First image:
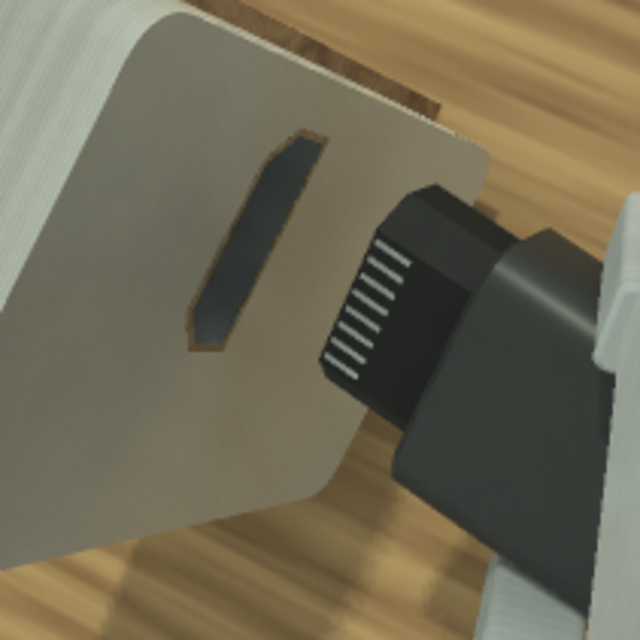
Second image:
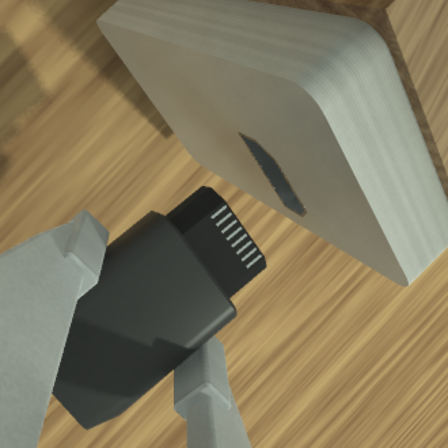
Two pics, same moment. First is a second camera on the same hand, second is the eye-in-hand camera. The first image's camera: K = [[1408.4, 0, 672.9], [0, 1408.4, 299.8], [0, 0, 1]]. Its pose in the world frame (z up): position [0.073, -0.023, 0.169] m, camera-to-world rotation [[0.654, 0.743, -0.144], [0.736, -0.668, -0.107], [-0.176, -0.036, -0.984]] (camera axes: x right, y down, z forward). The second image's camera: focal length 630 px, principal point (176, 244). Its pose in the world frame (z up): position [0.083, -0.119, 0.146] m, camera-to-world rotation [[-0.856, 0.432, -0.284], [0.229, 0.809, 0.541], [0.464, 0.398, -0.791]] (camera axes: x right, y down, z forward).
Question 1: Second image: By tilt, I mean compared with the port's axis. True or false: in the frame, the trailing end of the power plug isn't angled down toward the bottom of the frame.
True
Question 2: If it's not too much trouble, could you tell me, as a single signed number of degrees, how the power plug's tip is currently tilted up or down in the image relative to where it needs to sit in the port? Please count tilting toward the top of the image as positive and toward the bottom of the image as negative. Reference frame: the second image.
-4°
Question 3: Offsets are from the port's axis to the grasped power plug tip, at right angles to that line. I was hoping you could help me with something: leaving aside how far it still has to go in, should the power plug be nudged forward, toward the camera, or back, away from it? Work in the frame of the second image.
forward
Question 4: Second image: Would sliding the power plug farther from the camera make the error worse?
Yes
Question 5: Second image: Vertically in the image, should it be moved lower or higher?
Higher
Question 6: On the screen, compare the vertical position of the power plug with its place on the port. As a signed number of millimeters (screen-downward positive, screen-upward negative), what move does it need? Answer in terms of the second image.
-1.5 mm
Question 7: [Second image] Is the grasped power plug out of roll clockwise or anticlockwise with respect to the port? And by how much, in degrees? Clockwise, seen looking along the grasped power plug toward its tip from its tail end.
20 degrees anticlockwise
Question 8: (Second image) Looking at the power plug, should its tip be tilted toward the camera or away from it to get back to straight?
toward
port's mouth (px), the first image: (251, 241)
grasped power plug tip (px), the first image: (369, 284)
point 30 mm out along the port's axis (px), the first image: (545, 405)
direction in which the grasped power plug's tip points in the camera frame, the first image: [-0.82, -0.54, 0.16]
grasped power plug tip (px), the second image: (238, 226)
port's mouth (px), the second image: (276, 178)
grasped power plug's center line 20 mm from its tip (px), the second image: (156, 294)
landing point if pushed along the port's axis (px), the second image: (281, 185)
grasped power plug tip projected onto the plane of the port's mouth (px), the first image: (258, 223)
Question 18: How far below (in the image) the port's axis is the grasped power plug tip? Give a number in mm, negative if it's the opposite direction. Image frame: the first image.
-1.6
